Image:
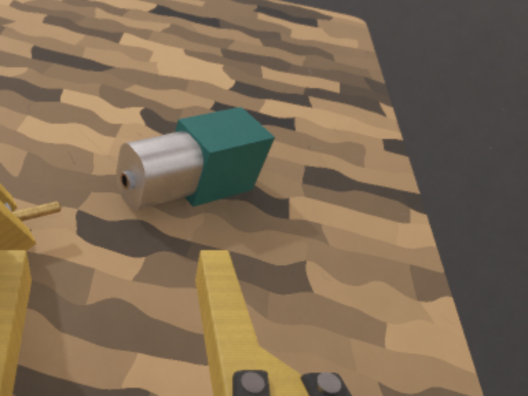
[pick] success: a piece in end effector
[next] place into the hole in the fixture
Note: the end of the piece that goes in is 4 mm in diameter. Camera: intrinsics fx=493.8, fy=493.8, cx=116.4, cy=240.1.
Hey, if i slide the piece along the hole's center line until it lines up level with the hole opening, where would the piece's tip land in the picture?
(126,189)
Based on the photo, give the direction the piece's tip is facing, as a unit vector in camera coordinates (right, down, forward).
[0.88, -0.25, 0.40]
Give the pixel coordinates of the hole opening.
(124,180)
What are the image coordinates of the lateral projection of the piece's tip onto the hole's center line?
(57,197)
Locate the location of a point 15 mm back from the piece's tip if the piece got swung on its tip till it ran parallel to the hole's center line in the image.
(18,216)
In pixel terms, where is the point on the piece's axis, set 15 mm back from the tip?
(18,216)
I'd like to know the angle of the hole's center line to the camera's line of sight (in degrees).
64°
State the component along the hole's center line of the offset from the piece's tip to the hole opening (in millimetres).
26.8 mm
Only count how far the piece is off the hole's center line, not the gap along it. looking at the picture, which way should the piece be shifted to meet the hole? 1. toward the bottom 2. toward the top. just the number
2
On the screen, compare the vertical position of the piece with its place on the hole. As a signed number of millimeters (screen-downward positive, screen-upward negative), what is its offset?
+3.3 mm
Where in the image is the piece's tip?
(59,206)
